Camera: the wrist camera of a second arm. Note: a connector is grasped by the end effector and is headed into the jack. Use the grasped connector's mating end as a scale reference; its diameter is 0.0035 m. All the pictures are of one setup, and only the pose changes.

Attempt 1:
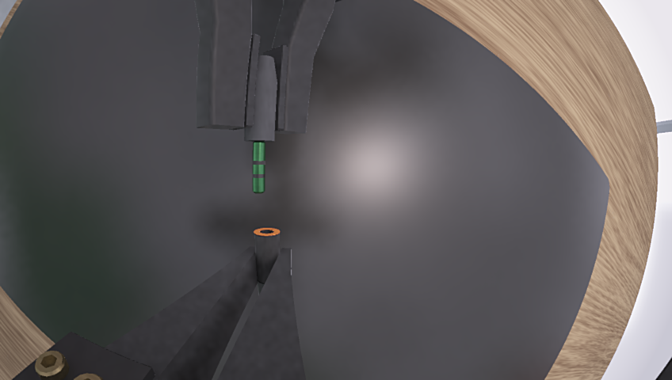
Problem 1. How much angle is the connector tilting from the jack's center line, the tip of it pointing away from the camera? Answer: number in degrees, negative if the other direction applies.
0

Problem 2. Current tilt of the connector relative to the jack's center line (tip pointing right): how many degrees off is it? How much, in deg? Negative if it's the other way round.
0

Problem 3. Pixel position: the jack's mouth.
[266, 231]

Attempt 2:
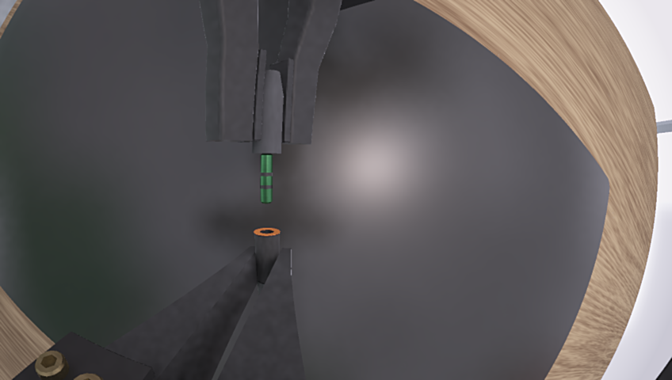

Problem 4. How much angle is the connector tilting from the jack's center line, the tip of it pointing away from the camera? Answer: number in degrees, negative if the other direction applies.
0

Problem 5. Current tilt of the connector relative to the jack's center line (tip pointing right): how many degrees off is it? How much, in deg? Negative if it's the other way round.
0

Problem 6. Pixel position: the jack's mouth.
[266, 231]

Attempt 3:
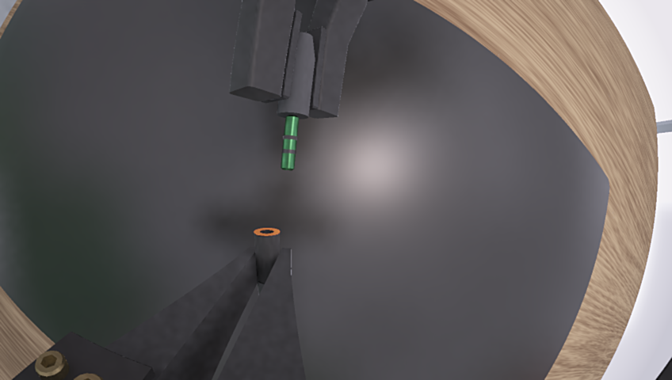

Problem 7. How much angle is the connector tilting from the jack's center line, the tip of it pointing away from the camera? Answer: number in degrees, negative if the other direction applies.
-3

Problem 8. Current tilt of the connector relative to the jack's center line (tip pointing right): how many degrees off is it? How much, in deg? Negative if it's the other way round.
-4

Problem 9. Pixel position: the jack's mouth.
[266, 231]
